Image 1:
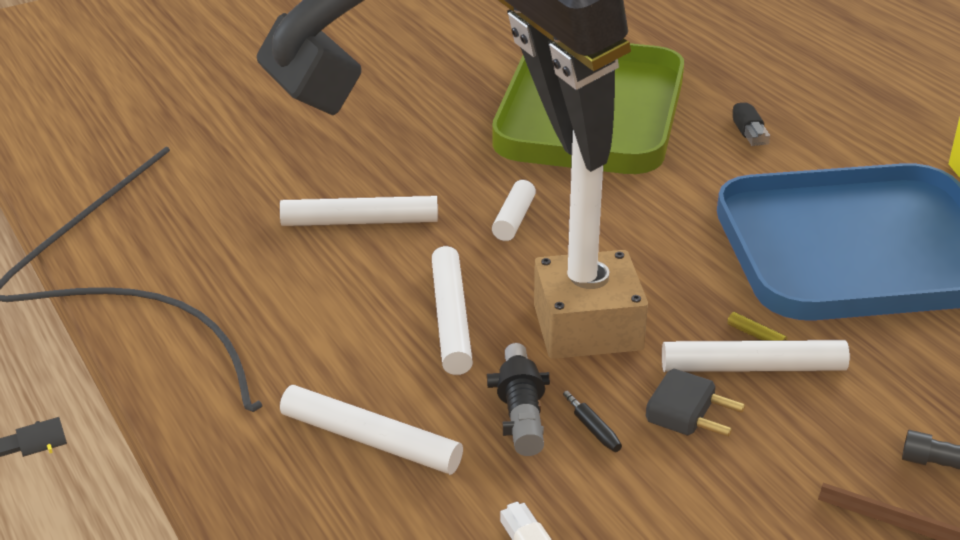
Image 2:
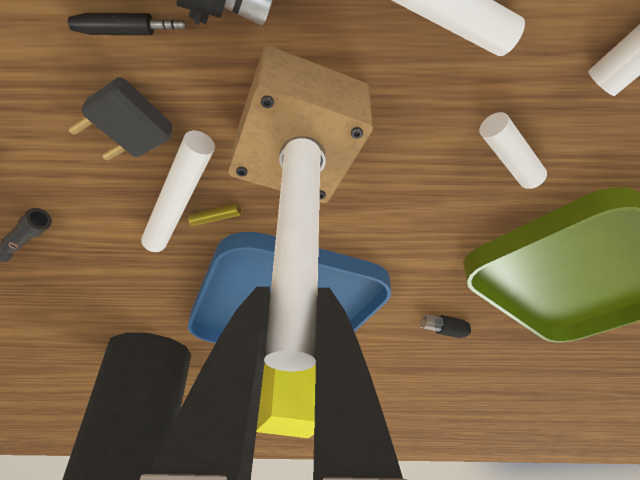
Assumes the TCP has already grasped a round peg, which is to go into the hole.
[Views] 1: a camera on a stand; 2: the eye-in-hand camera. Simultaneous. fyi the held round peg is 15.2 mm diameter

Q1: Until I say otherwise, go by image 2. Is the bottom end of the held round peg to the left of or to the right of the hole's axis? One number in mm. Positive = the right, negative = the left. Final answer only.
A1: -0.2

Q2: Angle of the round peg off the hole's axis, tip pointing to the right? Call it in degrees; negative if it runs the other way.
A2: 0.0

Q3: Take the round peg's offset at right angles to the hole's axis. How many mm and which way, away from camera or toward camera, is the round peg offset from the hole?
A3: 4.7 mm toward the camera.

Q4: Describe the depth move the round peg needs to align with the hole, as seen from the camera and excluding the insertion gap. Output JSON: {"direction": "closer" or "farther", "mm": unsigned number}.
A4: {"direction": "farther", "mm": 4.7}
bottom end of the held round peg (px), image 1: [582, 273]
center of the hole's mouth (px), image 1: [589, 271]
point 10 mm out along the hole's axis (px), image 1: [590, 255]
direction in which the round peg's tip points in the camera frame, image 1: [0.01, 0.81, 0.59]
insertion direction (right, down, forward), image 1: [0.01, 0.81, 0.59]
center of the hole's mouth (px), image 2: [302, 160]
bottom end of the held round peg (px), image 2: [302, 152]
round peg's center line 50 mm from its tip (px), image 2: [296, 247]
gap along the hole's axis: 0.1 mm
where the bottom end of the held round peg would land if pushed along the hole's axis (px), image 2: [302, 152]
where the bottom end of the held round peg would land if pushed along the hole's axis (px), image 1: [582, 274]
